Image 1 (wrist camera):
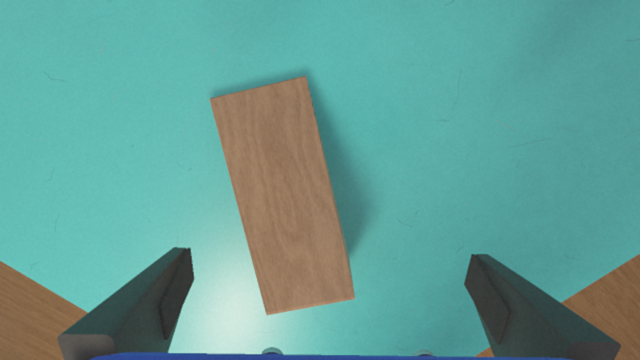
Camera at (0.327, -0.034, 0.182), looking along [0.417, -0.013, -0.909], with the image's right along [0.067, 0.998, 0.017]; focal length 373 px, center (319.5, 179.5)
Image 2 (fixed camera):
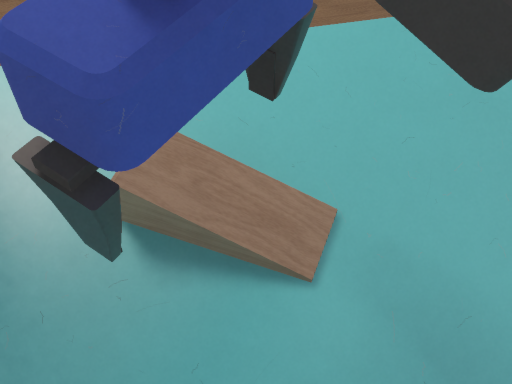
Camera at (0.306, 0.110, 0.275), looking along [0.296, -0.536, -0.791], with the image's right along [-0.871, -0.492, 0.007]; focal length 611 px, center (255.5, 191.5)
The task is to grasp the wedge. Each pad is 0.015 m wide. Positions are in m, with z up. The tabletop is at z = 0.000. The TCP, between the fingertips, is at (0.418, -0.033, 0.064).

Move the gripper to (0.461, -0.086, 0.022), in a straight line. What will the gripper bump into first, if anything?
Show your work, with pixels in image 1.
Path of the gripper's tip: (331, 266) to (235, 287)
Height above the table: 0.064 m to 0.022 m
After 0.064 m, a finger hits the wedge at (354, 299).
Answer: The wedge
